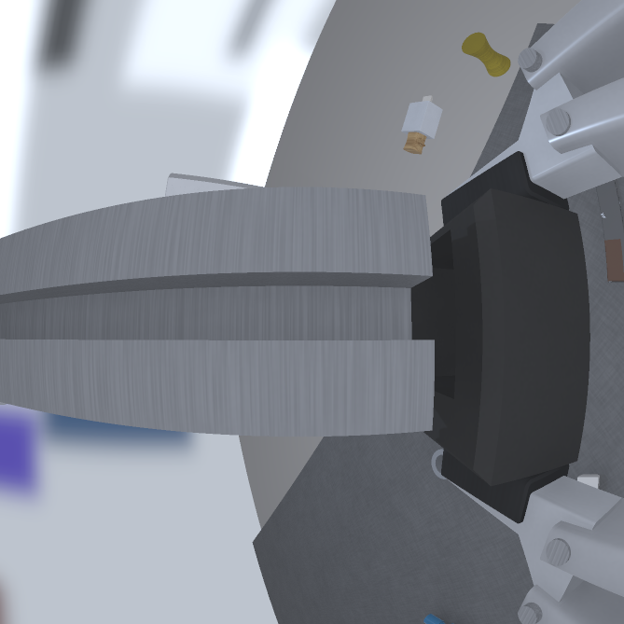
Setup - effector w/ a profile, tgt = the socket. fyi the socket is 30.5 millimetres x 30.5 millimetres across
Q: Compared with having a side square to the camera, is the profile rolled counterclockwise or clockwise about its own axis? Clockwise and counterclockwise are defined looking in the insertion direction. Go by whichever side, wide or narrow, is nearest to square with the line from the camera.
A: counterclockwise

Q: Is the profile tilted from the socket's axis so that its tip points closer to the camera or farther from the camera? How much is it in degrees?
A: 0 deg

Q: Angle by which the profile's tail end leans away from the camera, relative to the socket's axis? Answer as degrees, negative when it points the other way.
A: 0

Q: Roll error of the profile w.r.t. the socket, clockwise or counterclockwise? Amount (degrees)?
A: 1 deg counterclockwise

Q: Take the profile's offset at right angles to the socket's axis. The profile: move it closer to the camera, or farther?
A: Farther

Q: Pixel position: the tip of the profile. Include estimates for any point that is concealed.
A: [398, 318]

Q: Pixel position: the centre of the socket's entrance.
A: [424, 317]

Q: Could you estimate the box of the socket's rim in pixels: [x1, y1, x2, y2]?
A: [401, 229, 454, 399]

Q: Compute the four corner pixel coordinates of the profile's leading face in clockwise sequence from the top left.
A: [425, 195], [432, 430], [377, 393], [376, 256]

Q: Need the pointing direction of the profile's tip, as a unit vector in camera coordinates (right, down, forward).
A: [1.00, 0.00, 0.06]

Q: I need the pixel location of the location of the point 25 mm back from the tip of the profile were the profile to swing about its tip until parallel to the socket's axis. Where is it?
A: [247, 317]
